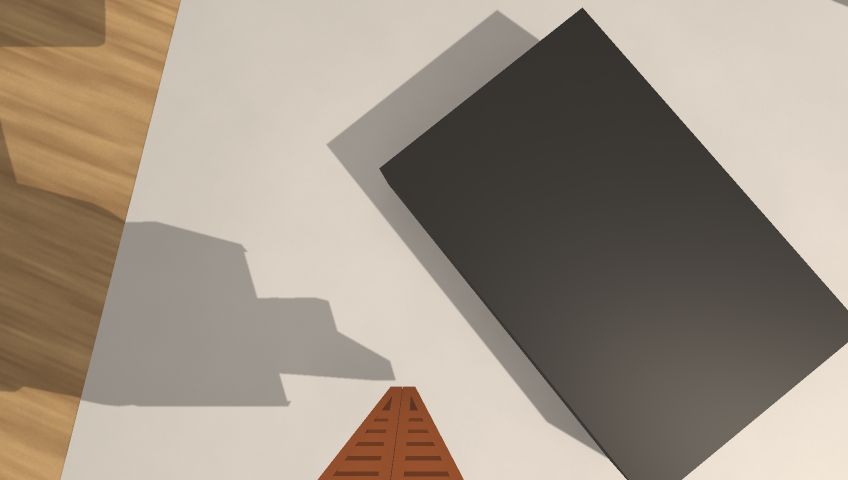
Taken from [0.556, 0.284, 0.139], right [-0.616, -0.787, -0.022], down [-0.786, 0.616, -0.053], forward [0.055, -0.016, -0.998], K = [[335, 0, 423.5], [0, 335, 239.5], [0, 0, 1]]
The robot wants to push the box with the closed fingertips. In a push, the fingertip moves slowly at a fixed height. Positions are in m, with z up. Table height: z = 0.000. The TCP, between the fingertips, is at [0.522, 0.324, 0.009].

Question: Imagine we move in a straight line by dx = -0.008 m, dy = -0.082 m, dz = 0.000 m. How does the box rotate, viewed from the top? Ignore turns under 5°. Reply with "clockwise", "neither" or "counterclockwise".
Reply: counterclockwise

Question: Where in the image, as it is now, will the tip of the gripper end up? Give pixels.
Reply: [585, 277]

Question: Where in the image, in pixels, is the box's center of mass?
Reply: [596, 247]

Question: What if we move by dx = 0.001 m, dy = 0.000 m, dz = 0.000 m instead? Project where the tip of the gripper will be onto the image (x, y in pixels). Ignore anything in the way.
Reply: [401, 391]

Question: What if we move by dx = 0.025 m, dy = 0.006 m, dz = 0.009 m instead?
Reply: [344, 357]
